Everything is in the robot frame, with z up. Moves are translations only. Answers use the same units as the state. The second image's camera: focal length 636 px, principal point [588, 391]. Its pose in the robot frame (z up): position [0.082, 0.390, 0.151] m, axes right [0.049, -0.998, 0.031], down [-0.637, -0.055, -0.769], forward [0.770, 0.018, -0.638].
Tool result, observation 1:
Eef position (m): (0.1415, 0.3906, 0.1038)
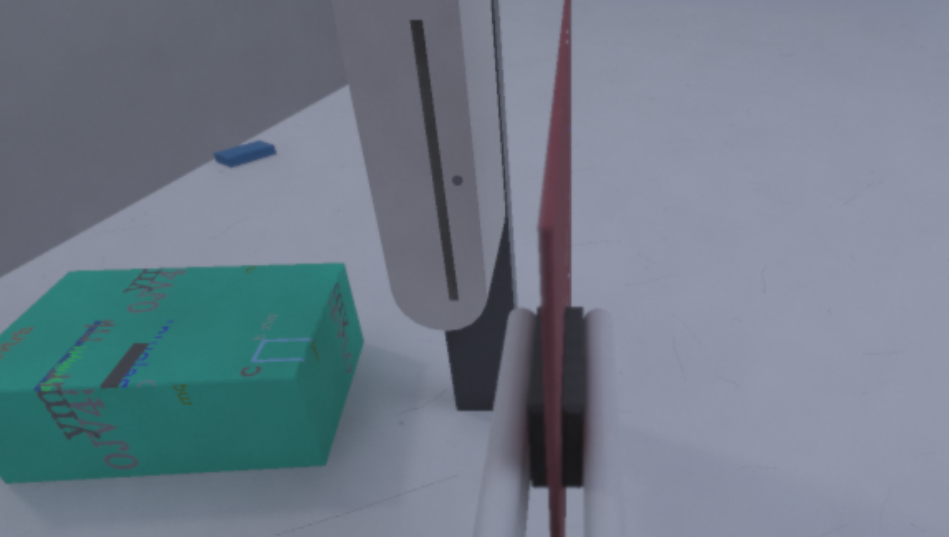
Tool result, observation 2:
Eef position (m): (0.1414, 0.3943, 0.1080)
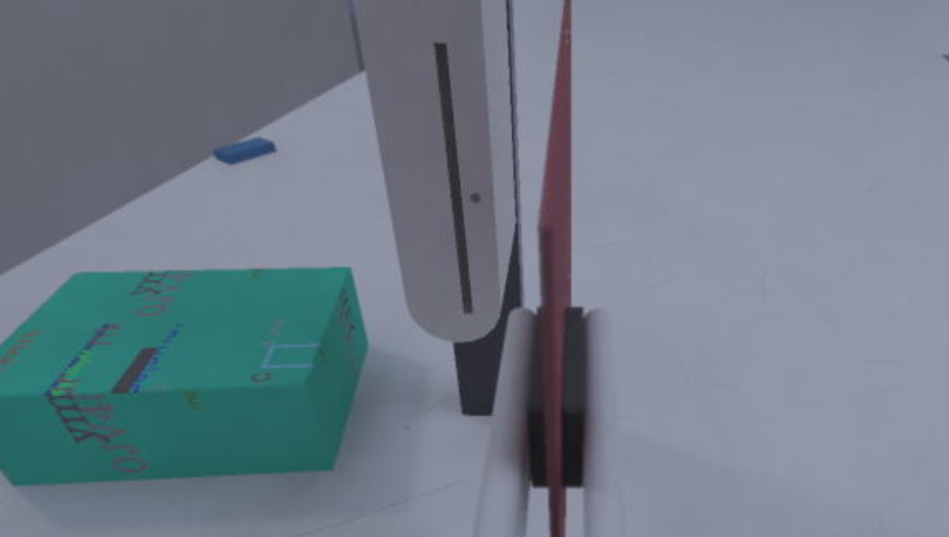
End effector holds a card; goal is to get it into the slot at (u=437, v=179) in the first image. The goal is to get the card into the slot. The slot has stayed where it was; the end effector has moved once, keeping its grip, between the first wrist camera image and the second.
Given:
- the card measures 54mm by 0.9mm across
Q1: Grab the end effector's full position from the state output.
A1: (0.1414, 0.3943, 0.1080)
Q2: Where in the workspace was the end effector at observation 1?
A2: (0.1415, 0.3906, 0.1038)
